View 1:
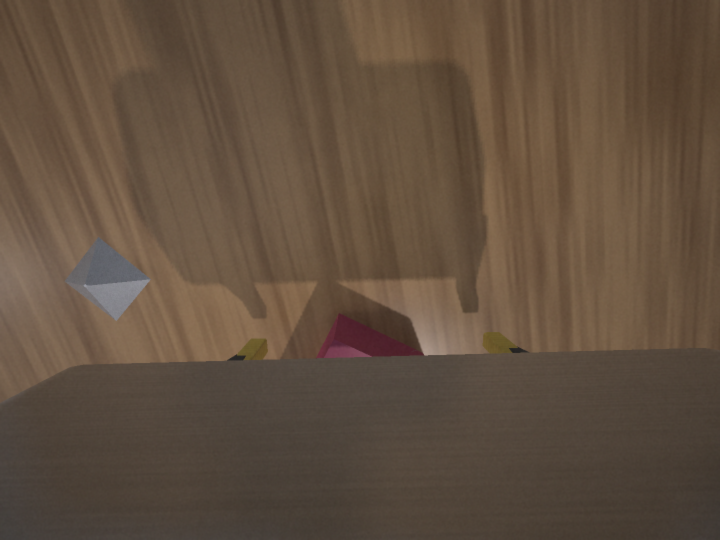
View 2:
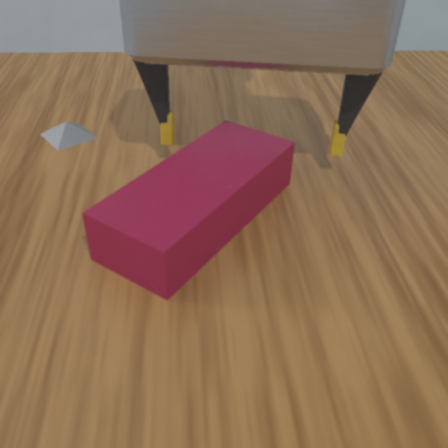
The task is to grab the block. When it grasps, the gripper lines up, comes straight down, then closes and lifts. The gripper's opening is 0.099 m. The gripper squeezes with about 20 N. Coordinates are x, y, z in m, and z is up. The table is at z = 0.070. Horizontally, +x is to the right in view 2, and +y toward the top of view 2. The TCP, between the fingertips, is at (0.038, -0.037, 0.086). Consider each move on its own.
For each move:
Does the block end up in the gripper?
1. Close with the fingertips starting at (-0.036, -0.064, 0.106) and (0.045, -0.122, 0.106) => No.
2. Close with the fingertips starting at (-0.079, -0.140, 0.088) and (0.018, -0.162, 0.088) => No.
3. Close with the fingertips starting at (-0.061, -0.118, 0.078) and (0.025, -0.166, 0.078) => Yes.
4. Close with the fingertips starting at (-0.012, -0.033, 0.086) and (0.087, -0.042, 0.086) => No.
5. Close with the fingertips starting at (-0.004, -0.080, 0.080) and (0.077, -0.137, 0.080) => No.
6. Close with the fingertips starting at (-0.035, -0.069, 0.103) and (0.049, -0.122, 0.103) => No.
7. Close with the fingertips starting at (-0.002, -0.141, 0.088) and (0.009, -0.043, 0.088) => No.
